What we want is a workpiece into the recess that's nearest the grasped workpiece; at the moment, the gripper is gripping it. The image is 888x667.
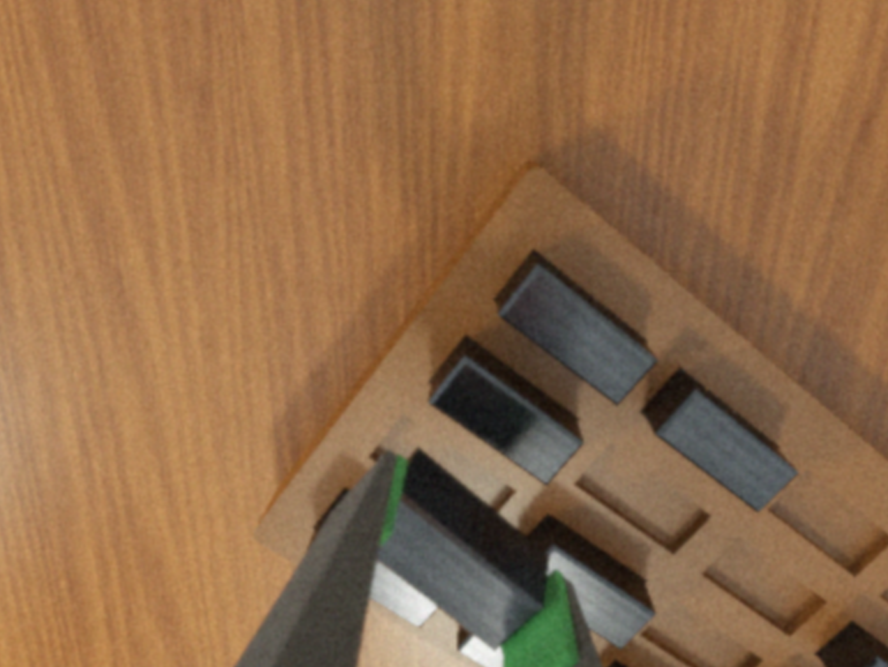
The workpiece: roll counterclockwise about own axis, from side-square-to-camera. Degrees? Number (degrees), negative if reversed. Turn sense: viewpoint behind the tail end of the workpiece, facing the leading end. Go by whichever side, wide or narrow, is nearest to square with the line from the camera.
-23

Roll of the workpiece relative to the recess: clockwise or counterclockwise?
Clockwise

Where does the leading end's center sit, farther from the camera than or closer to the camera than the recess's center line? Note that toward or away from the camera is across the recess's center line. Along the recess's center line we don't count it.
Closer

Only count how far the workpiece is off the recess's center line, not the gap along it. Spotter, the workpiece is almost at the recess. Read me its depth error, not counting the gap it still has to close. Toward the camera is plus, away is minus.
+10 mm

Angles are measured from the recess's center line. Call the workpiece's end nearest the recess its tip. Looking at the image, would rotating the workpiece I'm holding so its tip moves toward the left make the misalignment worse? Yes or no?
No

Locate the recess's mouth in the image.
(443, 474)

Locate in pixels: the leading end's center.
(464, 521)

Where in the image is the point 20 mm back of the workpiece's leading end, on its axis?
(446, 573)

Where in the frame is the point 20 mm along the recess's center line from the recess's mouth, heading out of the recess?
(439, 512)

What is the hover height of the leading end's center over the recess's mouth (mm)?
40 mm

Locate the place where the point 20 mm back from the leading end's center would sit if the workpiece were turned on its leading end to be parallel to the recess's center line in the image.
(461, 576)

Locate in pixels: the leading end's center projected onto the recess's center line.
(434, 558)

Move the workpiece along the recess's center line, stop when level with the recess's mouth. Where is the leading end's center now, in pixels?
(467, 443)
